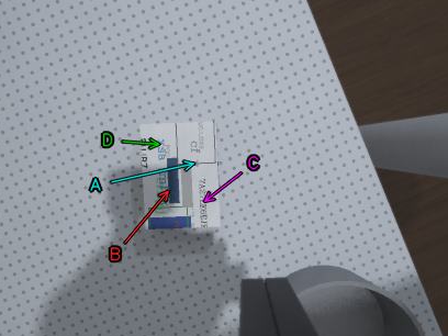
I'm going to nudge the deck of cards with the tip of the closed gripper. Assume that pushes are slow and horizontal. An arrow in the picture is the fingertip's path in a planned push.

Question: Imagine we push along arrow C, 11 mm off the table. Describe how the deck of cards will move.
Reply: It slides, and turns clockwise by about 25° (seen from above).
